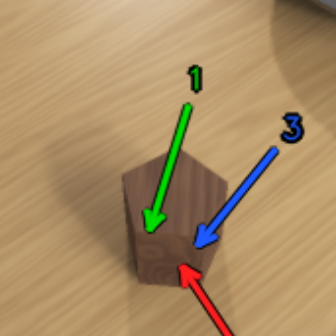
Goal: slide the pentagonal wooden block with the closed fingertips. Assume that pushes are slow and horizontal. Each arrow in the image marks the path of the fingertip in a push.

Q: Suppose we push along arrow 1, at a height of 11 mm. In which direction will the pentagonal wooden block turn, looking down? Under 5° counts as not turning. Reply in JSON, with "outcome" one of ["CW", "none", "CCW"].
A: {"outcome": "CCW"}
